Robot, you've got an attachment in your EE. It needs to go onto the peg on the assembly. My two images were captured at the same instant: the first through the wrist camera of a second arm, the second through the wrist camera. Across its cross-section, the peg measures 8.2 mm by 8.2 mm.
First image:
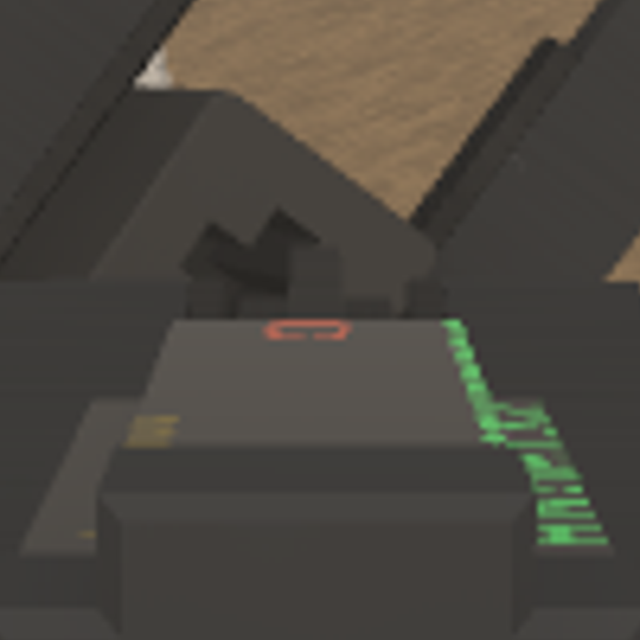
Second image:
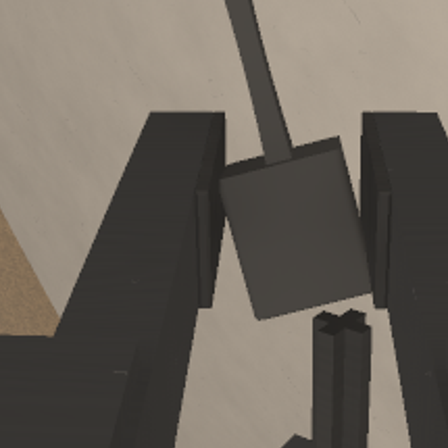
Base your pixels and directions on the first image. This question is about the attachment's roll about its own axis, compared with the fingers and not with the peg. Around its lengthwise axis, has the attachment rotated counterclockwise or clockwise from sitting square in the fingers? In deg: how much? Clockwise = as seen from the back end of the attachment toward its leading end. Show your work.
Across its leading end, its midline runs from (173, 410) to (337, 167)
Square in the fingers, that would run from (170, 407) to (340, 169)
So it's rolled about 2° clockwise
Answer: clockwise, 2°
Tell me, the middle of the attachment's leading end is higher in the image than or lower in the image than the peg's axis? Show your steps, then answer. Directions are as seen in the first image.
Leading end at (255, 288), peg at (316, 321)
Gap along the axis ≈ 4.3 mm
Pushed straight on, it lands at (254, 296)
Its miss has a component of 25.5 px up in the image
Scale that way ≈ 17.98 px/mm
Offset = 25.5 / 17.98 = 1.4 mm
Answer: higher
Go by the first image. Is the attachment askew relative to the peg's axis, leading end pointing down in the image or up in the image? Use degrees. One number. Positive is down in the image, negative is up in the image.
-1
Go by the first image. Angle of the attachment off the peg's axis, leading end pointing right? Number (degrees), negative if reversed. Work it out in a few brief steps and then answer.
Leading end at (255, 288)
50 mm back along its center line: (34, 232)
If it were straight, that would be at (268, 215)
The difference has a component of 232.3 px left
At about 14.02 px/mm, that's 232.3 / 14.02 = 16.6 mm
Its back end leans asin(16.6 / 50) = 19° that way, so its leading end points right
Answer: 19
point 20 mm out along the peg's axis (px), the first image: (316, 284)
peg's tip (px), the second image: (342, 321)
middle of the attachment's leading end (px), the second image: (316, 291)
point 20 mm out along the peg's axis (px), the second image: (345, 187)
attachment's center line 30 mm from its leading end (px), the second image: (260, 81)
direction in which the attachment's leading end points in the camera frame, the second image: [0.26, 0.96, 0.12]
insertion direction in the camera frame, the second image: [0.00, 0.94, 0.33]
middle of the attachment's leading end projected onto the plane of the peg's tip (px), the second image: (316, 319)
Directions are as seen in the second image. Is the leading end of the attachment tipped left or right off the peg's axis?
right
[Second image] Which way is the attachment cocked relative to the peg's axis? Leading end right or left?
right
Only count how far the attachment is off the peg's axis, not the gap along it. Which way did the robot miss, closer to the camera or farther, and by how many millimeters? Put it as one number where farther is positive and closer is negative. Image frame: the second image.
+0.7 mm
